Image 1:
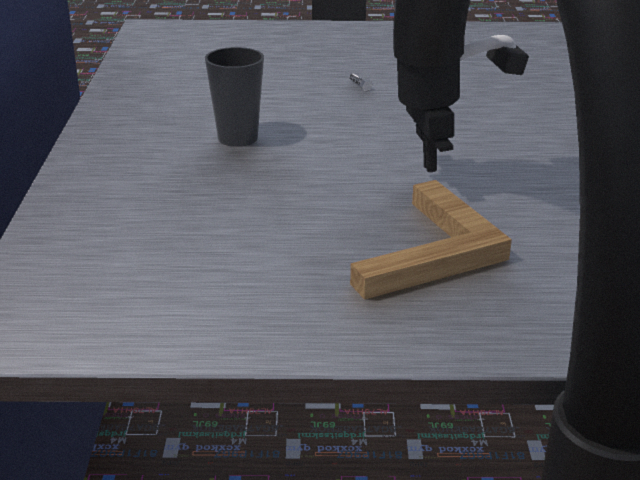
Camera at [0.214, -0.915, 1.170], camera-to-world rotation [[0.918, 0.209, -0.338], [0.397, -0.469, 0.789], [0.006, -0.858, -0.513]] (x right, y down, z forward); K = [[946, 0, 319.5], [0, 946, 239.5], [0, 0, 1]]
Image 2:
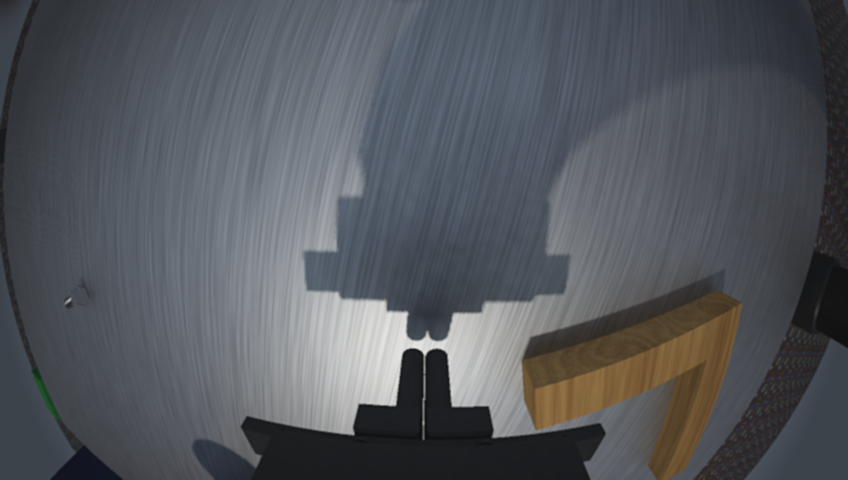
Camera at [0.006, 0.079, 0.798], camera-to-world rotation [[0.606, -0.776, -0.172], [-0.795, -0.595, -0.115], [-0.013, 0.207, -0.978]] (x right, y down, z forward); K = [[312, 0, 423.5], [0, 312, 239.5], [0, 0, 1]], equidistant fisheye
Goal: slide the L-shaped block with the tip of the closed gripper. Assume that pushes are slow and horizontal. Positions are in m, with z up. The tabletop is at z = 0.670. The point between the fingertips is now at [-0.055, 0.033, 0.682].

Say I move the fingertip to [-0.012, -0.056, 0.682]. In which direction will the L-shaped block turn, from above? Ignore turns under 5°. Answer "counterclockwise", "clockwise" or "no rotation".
no rotation
